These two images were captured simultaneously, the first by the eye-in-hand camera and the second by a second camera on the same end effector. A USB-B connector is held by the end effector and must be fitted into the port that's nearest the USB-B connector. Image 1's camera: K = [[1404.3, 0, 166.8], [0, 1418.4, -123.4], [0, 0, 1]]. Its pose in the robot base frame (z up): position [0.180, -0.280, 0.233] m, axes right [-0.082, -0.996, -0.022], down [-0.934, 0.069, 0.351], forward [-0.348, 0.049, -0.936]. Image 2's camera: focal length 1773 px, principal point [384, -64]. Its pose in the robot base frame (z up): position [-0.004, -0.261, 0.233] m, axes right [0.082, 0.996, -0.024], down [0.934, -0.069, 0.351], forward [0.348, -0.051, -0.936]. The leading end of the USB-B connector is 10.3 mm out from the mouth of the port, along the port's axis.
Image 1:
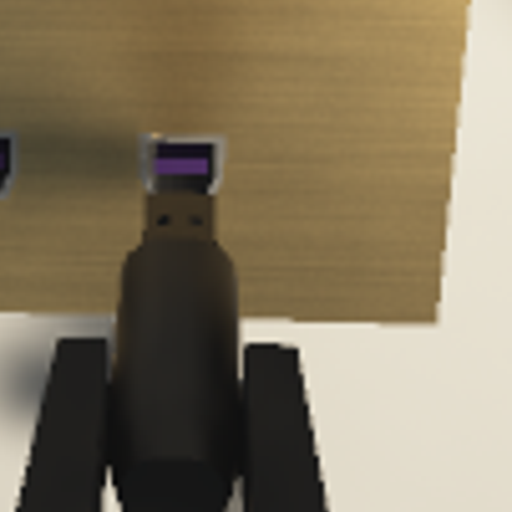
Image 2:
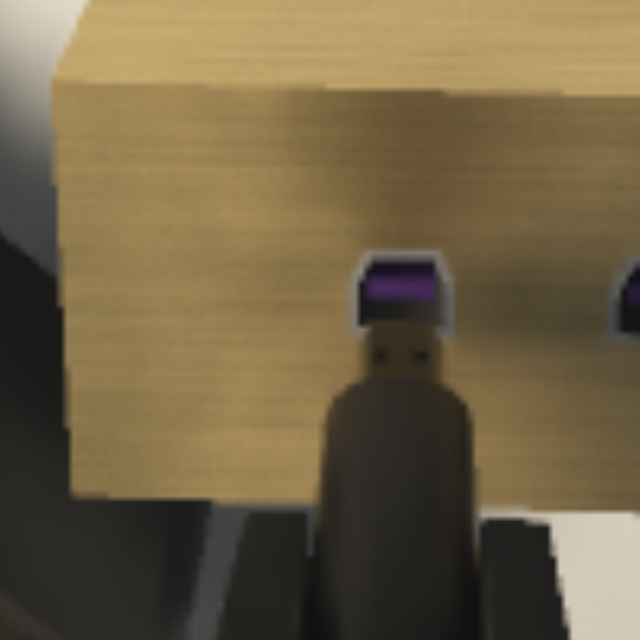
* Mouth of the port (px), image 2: [401, 293]
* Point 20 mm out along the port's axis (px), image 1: [179, 271]
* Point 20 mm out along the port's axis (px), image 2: [398, 419]
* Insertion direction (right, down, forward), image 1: [0.02, -0.35, 0.94]
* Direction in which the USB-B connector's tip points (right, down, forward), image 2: [0.02, -0.35, 0.94]
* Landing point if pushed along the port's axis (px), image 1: [181, 169]
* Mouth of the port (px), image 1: [181, 169]
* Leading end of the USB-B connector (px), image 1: [180, 219]
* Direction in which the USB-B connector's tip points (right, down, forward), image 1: [0.02, -0.35, 0.94]
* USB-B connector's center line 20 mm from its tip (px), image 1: [177, 333]
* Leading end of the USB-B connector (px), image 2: [400, 354]
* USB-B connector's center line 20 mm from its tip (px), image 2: [396, 496]

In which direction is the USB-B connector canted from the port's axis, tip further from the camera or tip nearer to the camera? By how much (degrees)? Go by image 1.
0.0 degrees
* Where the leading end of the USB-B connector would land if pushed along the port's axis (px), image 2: [402, 293]
